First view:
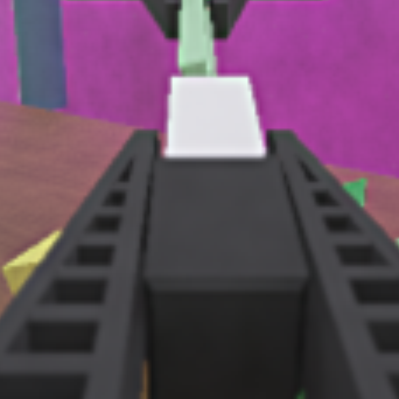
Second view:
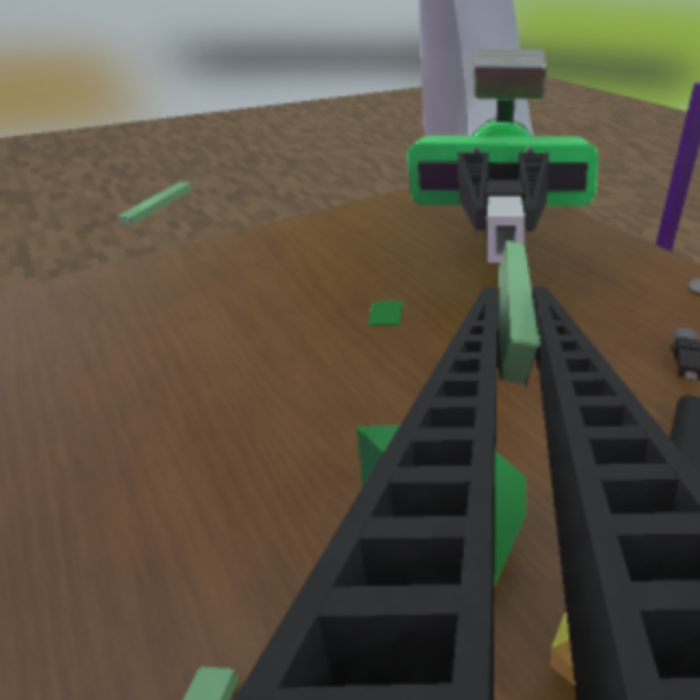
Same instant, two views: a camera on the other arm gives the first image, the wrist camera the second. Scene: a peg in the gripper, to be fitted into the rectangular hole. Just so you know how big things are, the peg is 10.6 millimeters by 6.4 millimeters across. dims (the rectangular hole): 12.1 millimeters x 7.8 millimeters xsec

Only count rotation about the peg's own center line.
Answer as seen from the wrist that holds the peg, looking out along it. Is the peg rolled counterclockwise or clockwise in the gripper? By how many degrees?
Clockwise, 15°
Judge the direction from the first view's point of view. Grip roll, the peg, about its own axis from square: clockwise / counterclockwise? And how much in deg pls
Counterclockwise, 15°
